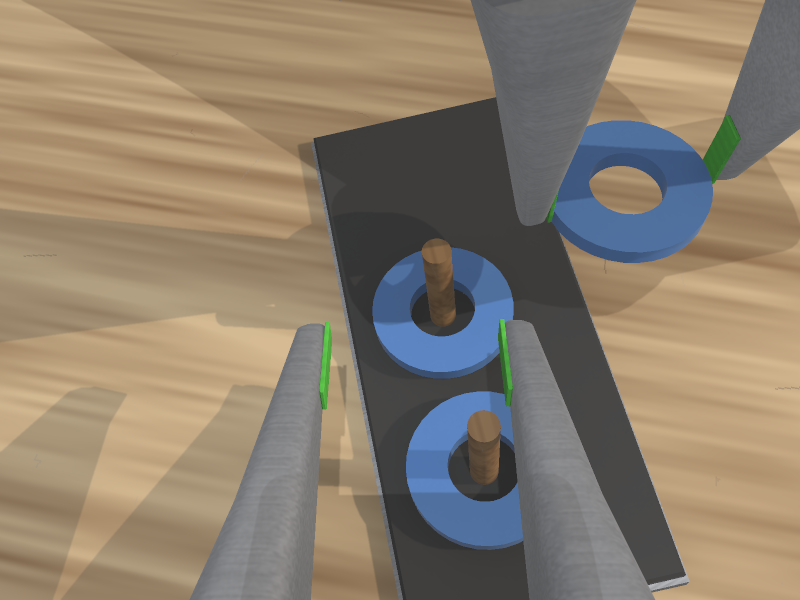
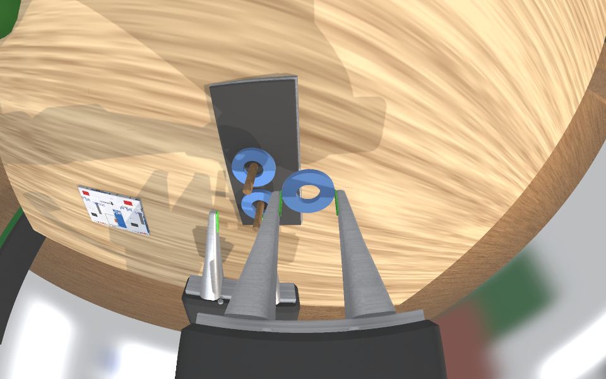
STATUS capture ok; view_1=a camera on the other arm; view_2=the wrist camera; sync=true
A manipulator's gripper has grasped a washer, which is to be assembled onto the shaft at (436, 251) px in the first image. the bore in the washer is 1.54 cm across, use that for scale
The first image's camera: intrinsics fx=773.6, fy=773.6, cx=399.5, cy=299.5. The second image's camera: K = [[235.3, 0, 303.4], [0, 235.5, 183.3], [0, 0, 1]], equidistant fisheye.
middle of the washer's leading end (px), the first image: (623, 195)
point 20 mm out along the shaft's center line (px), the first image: (430, 193)
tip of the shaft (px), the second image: (247, 191)
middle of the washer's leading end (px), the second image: (308, 190)
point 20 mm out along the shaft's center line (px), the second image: (241, 213)
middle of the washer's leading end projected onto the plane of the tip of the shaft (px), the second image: (308, 188)
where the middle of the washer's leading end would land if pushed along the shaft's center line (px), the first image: (622, 200)
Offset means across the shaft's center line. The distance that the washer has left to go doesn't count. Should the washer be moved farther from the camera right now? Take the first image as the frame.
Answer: No
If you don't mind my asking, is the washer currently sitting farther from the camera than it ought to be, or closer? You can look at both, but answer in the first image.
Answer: farther
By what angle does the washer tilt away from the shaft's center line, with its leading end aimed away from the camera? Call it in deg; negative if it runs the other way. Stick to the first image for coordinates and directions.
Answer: -1
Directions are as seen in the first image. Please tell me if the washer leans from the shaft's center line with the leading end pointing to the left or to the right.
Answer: left
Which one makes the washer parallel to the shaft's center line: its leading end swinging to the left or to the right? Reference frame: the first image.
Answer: right
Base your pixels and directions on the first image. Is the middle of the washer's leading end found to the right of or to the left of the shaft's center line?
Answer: right
